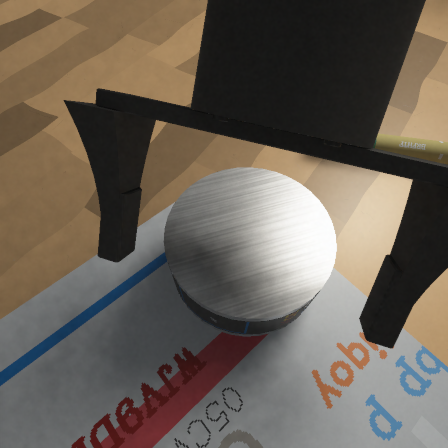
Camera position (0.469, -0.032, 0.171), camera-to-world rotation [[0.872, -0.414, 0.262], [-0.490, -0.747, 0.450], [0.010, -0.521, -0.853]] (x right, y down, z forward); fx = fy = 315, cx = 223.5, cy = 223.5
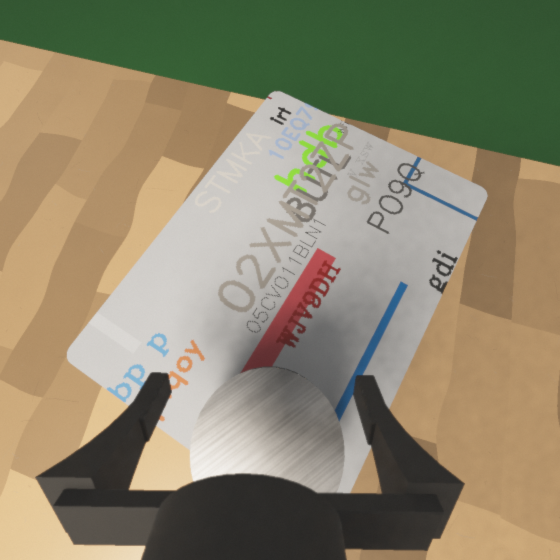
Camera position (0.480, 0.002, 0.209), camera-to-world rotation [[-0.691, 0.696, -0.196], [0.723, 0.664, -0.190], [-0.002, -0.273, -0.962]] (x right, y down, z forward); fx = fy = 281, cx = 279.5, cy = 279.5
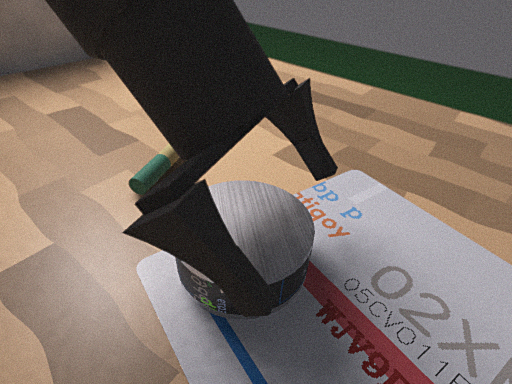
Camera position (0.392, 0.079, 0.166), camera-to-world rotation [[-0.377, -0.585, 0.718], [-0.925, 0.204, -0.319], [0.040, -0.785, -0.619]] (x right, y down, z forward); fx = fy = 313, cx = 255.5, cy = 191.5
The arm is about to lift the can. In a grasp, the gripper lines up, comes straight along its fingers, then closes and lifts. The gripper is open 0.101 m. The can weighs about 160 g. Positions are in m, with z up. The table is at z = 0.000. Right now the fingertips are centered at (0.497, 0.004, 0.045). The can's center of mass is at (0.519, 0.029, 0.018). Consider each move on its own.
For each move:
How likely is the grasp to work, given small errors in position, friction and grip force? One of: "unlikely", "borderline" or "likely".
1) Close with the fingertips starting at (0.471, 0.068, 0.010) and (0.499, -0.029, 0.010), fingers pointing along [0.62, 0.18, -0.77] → unlikely
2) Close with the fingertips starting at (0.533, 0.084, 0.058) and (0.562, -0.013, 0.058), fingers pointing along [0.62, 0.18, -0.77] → unlikely
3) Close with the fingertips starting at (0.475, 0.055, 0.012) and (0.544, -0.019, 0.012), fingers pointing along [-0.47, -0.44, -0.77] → likely
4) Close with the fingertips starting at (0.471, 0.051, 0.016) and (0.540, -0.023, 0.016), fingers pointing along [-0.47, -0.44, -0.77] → likely
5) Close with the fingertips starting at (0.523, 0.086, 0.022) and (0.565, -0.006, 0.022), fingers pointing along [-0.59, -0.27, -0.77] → borderline
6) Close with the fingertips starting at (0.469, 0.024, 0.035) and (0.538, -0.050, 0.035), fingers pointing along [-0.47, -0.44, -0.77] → unlikely
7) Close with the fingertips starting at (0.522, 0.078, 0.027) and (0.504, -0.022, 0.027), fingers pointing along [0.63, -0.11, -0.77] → likely
